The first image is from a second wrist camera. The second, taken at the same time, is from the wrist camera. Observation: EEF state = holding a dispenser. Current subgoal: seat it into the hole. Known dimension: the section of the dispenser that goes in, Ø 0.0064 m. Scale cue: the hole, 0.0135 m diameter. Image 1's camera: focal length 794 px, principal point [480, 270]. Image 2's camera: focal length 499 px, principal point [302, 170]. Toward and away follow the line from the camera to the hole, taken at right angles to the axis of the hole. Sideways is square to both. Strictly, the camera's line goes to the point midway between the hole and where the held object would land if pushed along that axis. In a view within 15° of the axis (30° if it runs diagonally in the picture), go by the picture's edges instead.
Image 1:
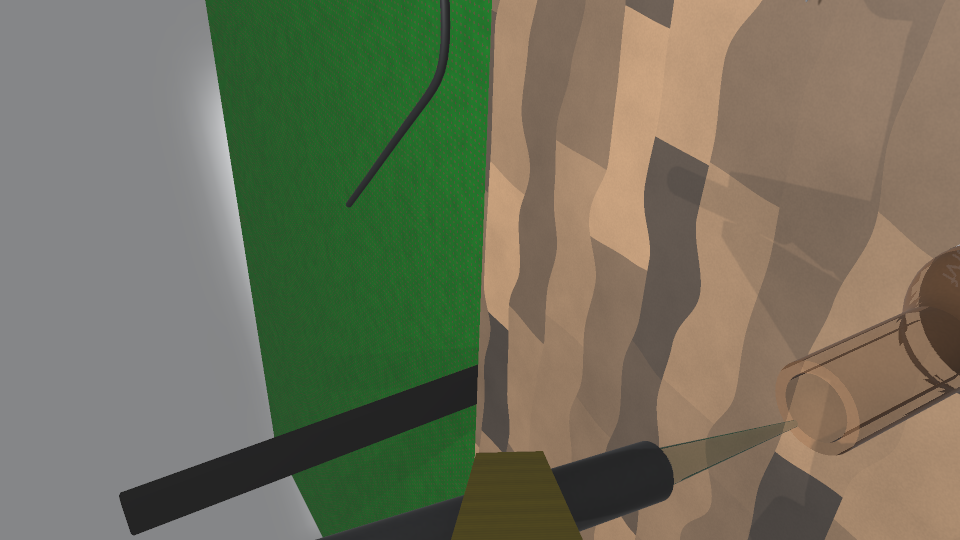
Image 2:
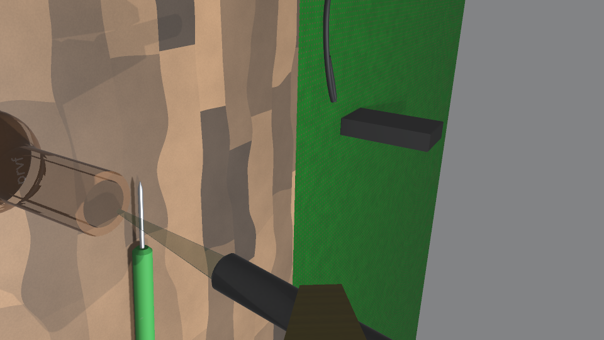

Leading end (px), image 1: [794, 423]
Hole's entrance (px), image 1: [815, 407]
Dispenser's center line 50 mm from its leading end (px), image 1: [581, 494]
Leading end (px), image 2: [118, 210]
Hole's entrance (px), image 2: [104, 203]
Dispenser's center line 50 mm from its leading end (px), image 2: [273, 298]
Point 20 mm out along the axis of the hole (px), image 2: [158, 222]
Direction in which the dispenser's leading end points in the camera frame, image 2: [-0.85, -0.37, 0.37]
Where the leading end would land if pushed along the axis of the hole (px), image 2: [101, 205]
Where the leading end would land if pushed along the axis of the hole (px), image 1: [819, 411]
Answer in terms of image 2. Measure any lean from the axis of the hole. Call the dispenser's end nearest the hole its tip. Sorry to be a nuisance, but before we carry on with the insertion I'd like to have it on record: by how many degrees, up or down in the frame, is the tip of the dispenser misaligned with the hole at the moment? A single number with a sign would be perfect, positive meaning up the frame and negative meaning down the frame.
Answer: +8°
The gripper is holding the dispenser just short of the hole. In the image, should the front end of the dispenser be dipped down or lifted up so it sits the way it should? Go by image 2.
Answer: down
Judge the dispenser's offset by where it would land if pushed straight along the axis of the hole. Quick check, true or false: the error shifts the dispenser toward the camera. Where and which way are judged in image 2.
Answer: True
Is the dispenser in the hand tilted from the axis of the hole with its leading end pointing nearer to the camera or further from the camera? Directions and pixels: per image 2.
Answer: Nearer
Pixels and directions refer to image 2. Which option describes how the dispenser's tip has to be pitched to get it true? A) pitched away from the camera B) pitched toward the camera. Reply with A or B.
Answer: A
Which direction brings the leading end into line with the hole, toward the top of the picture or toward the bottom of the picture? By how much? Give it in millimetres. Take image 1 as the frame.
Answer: Up, 0.9 mm
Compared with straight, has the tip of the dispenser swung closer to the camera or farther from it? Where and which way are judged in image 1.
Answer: farther
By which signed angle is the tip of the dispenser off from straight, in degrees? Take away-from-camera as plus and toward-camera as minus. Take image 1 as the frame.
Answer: +9°
